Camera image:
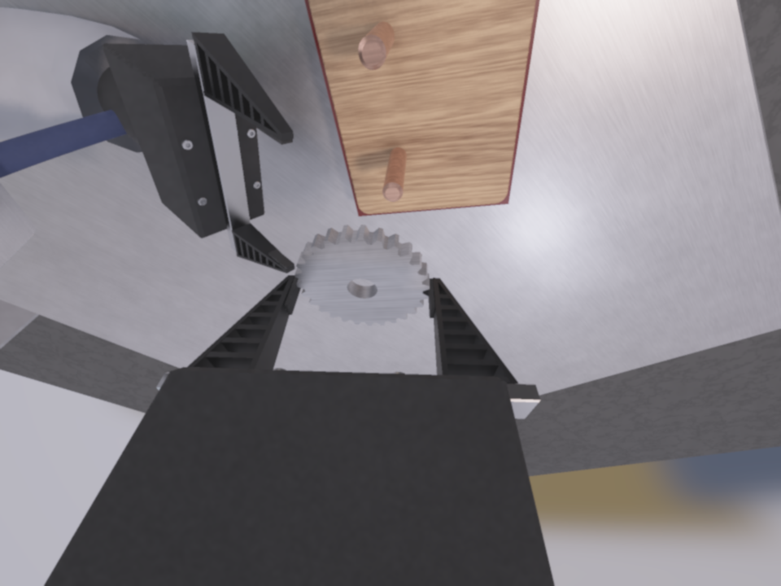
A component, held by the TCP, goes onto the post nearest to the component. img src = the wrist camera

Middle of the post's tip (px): (392, 193)
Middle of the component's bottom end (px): (364, 276)
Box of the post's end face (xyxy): [385, 187, 399, 200]
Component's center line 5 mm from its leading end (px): (363, 284)
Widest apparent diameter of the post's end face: 14 px
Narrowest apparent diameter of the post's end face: 13 px
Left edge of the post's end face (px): (385, 192)
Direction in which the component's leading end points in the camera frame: [0.07, -0.77, 0.63]
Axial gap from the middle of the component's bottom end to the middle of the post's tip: 71.6 mm
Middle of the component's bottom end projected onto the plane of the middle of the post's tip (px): (380, 197)
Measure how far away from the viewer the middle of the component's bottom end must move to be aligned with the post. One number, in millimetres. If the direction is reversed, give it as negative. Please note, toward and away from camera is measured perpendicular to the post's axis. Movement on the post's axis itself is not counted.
-3.9
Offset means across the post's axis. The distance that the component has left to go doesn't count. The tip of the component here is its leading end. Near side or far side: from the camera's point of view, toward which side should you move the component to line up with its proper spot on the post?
Near side
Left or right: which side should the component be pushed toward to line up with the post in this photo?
right
